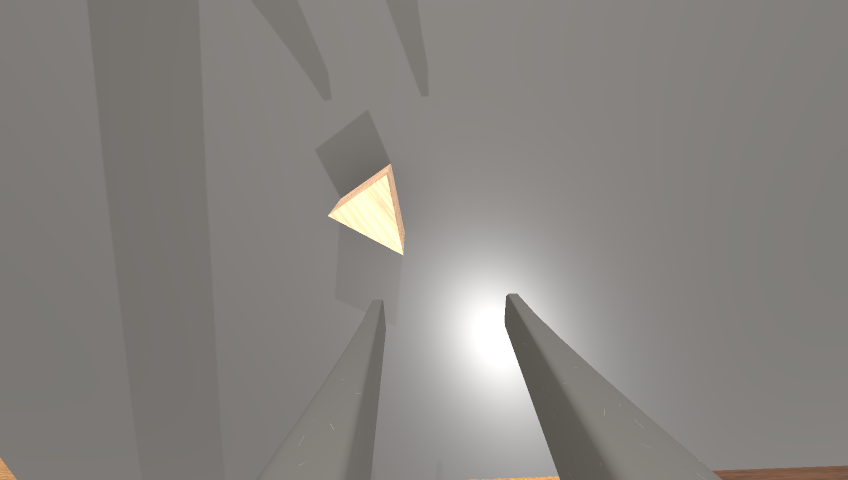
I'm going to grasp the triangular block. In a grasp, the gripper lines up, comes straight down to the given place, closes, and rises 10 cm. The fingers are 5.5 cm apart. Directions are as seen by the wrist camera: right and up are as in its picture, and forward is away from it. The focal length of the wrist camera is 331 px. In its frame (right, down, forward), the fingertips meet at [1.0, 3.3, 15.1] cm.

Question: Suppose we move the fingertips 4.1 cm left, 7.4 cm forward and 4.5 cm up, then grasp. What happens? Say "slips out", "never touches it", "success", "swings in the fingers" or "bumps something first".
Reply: success
